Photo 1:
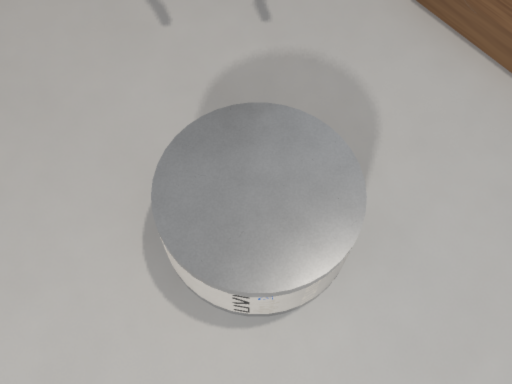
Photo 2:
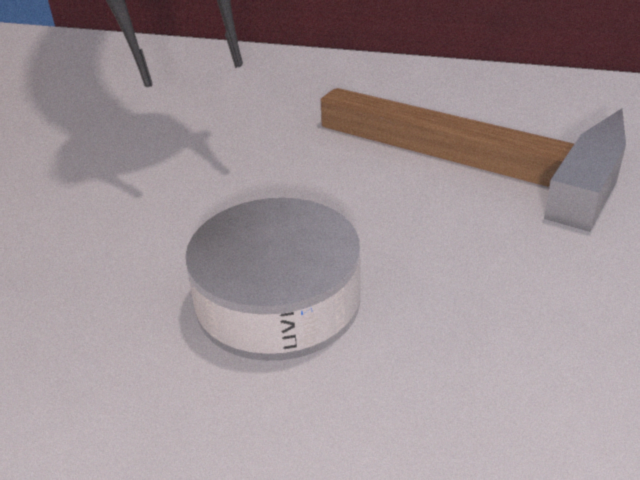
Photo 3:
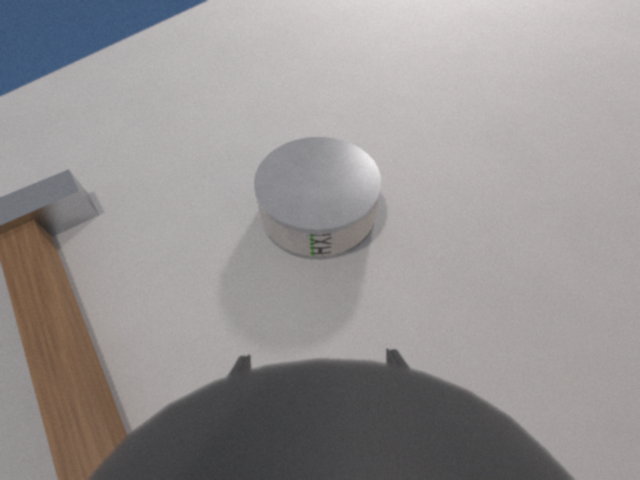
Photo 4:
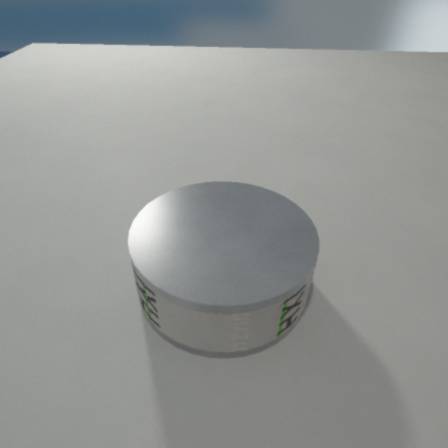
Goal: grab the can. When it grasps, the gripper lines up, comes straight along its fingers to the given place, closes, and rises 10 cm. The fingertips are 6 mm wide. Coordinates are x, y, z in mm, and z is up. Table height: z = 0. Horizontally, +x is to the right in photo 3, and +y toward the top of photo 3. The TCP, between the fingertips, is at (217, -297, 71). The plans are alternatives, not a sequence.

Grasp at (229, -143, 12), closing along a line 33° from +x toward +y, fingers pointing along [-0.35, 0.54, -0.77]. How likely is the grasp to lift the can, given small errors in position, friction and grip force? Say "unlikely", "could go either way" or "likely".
unlikely

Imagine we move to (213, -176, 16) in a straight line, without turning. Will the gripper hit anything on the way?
Yes.

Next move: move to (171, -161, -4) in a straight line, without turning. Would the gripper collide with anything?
Yes

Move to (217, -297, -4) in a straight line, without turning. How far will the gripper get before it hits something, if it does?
About 70 mm
